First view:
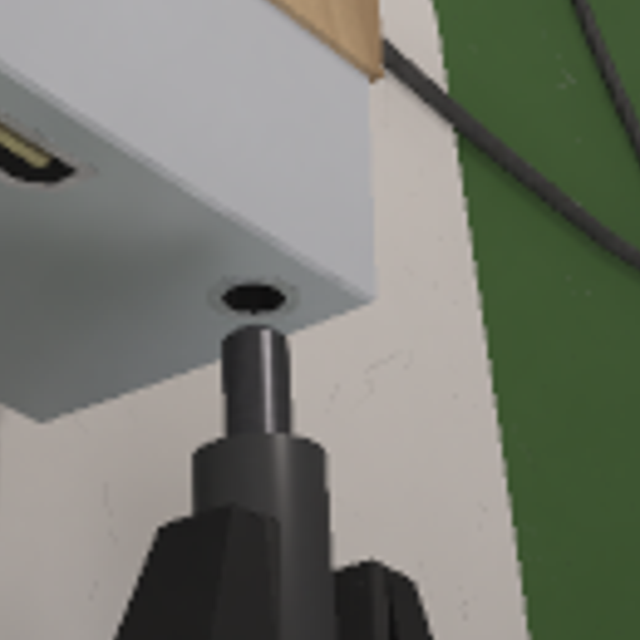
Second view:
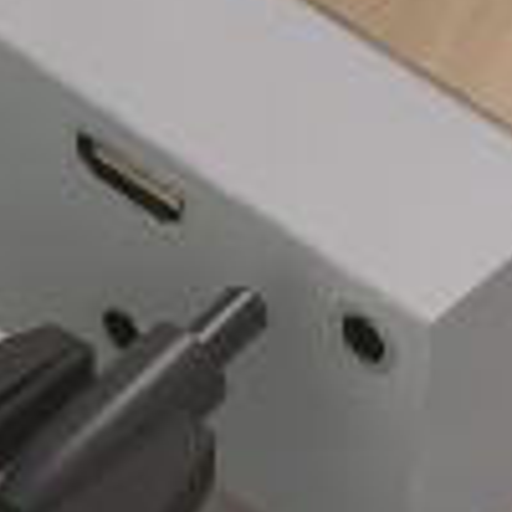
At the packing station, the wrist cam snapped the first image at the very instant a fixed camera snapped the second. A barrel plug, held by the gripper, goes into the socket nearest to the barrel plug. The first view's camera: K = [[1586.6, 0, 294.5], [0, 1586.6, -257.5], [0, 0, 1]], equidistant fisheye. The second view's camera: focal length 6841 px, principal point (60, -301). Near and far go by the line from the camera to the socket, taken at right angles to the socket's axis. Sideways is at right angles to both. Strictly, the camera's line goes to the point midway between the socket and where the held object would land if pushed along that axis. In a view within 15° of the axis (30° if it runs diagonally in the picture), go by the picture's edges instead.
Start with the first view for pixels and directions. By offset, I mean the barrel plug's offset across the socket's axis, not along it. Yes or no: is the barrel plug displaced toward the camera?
Yes
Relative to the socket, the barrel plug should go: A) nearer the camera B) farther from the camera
B
